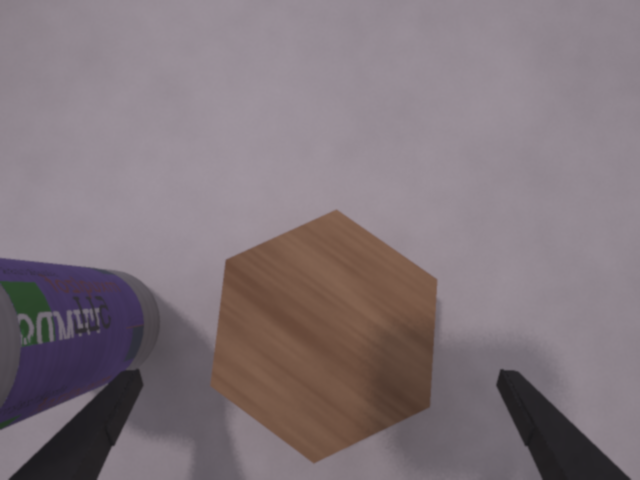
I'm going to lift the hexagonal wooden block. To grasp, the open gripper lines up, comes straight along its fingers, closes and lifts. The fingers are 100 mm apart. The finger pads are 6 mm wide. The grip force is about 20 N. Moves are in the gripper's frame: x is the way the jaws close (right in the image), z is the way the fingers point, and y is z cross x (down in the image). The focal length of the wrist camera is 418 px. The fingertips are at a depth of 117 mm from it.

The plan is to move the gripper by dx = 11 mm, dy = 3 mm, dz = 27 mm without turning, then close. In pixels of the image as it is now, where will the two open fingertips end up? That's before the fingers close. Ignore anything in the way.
(204, 323) and (497, 323)

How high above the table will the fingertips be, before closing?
16 mm

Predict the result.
It's held firmly, and lifts cleanly.

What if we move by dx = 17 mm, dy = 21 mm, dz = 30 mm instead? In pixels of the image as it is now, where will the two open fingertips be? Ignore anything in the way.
(231, 358) and (503, 358)

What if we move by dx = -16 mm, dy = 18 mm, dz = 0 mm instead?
(99, 419) and (432, 419)

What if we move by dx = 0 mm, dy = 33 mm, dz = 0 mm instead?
(162, 452) and (476, 452)

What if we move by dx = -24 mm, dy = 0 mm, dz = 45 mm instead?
(122, 285) and (387, 285)
